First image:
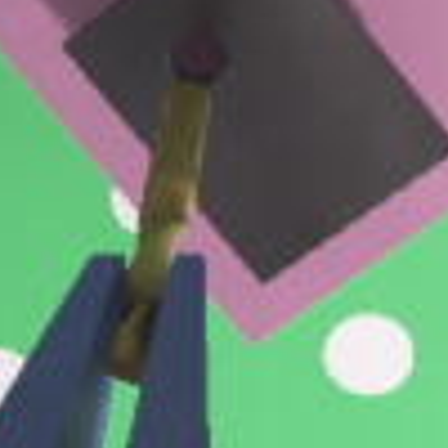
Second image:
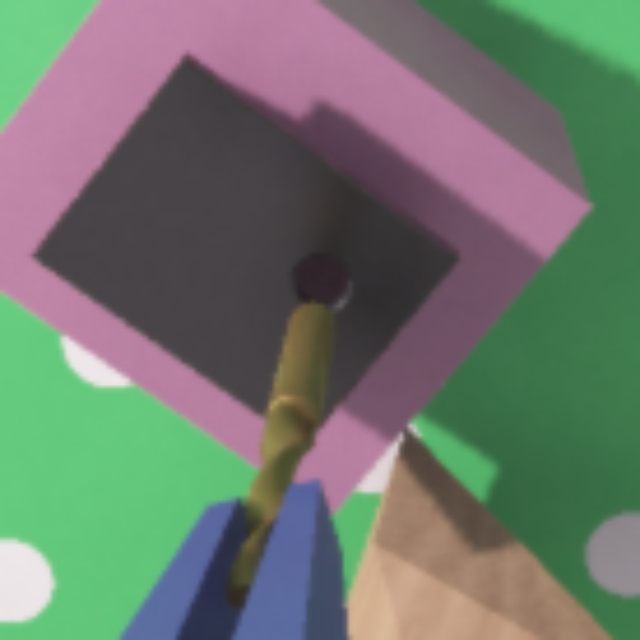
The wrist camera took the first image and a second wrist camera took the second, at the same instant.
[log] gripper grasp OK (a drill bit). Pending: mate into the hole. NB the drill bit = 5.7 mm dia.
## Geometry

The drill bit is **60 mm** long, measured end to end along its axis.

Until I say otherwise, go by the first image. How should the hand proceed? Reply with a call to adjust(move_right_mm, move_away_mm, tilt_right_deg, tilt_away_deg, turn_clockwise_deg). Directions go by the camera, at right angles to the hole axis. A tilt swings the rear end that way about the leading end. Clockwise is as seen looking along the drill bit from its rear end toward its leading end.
adjust(-0.1, 0.0, -1, 0, 0)
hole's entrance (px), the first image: [196, 61]
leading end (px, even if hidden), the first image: [188, 100]
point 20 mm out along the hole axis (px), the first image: [181, 123]
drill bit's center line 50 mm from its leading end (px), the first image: [145, 312]
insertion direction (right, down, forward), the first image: [0.02, -0.22, 0.97]
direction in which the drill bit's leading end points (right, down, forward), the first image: [0.00, -0.22, 0.98]
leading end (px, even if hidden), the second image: [313, 322]
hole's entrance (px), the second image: [321, 283]
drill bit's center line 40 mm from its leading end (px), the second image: [280, 483]
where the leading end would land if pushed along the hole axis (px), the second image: [320, 283]
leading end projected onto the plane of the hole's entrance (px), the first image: [197, 61]
